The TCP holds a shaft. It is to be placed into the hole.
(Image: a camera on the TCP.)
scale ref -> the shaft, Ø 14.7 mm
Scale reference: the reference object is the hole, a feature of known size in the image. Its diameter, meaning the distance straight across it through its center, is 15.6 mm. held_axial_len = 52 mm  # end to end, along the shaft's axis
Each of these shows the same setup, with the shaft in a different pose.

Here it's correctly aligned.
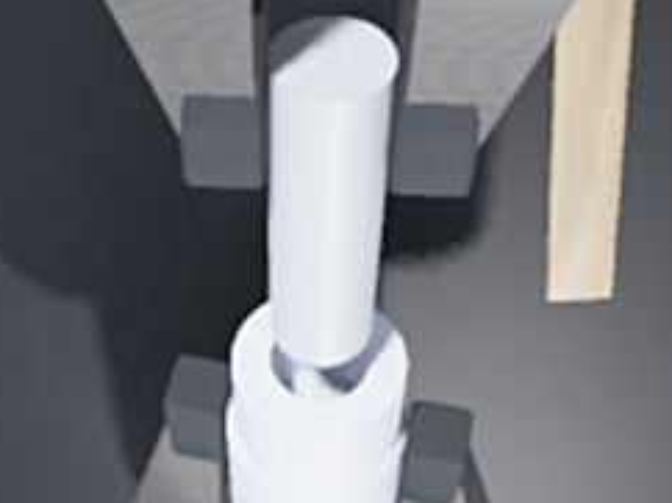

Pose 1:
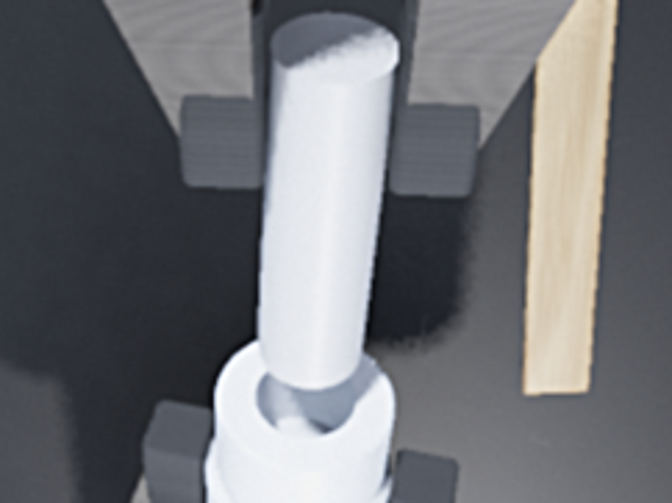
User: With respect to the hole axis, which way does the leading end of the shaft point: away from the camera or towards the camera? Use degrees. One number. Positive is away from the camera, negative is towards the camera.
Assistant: -0.2
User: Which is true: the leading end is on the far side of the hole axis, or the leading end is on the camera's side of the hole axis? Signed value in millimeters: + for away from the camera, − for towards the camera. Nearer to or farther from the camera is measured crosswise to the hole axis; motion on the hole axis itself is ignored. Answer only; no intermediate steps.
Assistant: 0.2
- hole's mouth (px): (305, 396)
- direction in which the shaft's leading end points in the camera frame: [-0.03, 0.74, 0.67]

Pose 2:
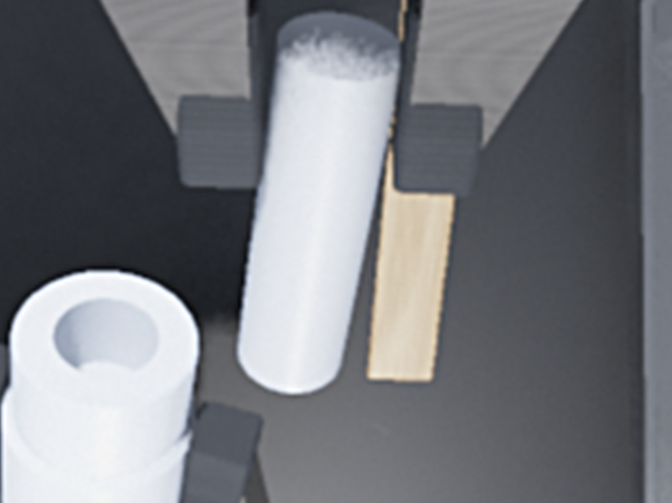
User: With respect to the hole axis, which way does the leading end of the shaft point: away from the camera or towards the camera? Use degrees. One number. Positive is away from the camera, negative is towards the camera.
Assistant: -1.1
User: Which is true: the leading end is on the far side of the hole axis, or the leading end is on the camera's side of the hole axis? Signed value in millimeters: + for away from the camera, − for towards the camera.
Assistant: -0.8
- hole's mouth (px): (106, 336)
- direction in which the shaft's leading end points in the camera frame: [-0.10, 0.76, 0.64]
